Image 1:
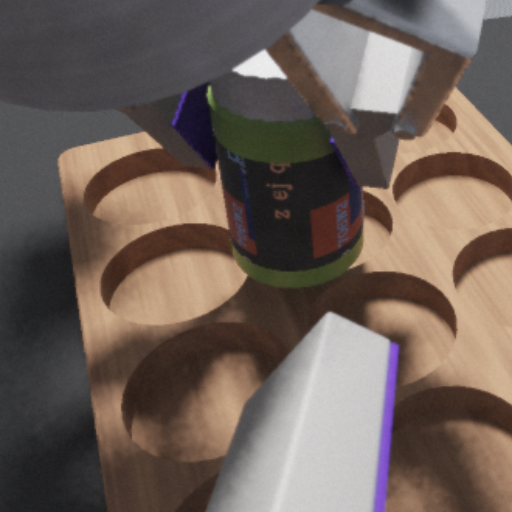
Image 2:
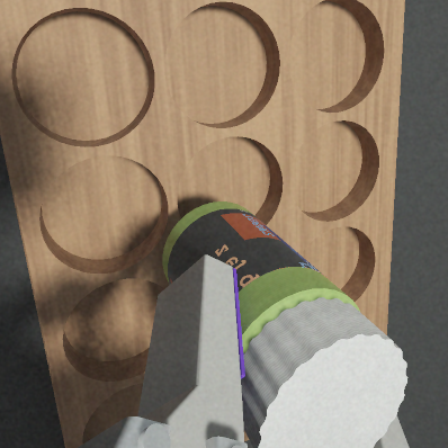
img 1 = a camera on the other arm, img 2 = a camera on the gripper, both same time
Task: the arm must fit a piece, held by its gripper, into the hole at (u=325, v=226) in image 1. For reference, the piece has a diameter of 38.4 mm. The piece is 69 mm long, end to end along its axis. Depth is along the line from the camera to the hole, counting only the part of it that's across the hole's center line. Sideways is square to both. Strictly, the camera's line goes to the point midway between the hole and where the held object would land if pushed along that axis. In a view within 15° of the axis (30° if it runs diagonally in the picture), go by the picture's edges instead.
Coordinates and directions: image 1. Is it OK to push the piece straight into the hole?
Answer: No. Tilt the piece's rear end 2 degrees left, pivoting on its leading end. Shift the piece 9 mm right and 19 mm away from the camera. Then push it straight in.

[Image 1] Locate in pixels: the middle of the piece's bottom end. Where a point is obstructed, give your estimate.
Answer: (299, 245)

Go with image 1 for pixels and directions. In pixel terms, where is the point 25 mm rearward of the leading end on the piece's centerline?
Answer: (293, 180)

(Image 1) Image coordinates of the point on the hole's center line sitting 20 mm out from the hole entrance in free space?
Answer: (320, 178)

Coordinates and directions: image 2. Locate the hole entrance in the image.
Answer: (232, 192)

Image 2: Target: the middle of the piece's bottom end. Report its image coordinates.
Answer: (212, 248)

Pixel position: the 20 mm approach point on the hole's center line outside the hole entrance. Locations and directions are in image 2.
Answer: (254, 211)

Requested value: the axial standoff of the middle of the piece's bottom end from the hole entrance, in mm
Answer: 10

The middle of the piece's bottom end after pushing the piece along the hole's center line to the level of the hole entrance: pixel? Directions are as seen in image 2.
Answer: (203, 237)

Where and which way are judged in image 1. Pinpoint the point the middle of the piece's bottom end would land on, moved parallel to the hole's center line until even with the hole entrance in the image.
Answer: (302, 269)

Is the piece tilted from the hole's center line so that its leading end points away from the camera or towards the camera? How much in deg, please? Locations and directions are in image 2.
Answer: 3 degrees towards
